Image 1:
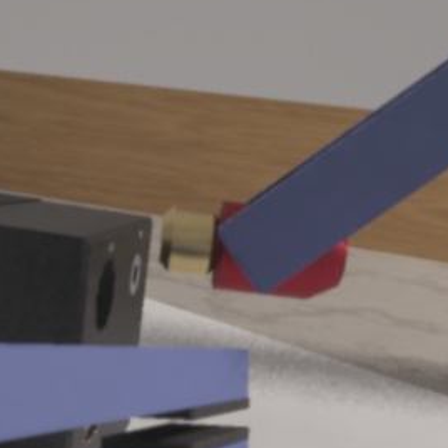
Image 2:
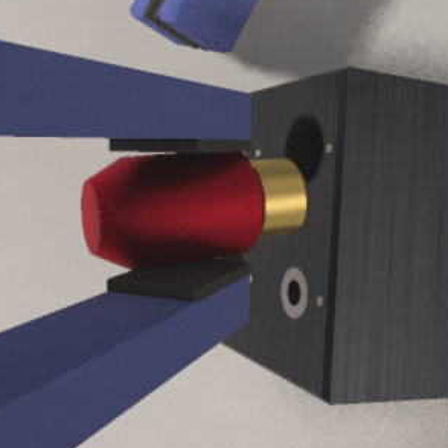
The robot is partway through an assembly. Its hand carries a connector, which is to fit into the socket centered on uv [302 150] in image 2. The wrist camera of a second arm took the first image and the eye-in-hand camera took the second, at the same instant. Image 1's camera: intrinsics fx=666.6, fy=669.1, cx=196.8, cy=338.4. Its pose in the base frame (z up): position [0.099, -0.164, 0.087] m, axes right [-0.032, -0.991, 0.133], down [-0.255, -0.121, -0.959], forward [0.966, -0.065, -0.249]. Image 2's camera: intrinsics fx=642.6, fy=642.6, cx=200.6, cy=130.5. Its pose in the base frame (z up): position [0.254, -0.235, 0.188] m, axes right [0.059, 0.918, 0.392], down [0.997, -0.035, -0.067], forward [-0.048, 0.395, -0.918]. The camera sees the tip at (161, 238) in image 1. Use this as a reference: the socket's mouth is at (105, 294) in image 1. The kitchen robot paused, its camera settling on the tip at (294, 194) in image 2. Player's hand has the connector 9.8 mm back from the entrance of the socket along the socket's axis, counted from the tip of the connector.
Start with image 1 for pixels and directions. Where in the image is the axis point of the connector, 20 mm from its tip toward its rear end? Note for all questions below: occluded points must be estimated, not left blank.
(242, 248)
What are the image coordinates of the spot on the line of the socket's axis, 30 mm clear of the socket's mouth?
(232, 314)
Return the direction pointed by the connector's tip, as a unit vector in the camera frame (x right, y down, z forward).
[-0.99, -0.11, -0.08]
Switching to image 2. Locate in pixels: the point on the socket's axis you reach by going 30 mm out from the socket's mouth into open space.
(187, 136)
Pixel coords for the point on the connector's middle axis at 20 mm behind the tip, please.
(209, 204)
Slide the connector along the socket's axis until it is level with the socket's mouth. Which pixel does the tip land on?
(333, 197)
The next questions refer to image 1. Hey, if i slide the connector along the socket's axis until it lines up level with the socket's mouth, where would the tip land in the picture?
(122, 232)
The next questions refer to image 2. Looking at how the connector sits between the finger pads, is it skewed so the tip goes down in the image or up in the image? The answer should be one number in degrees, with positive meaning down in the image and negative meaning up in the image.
-4
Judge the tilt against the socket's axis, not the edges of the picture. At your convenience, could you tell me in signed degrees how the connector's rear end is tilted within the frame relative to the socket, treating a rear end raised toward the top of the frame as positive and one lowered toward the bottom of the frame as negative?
-10°
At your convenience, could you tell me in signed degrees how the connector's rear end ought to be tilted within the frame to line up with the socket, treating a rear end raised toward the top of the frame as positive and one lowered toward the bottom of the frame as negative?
+10°
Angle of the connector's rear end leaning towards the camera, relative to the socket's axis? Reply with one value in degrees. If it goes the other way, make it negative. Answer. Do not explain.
1
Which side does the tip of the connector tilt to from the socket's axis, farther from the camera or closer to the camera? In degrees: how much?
1 deg farther
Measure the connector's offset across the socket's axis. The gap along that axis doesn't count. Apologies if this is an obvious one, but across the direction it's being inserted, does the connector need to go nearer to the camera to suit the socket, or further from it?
further
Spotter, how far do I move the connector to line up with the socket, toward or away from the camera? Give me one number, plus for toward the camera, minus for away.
-14.3 mm
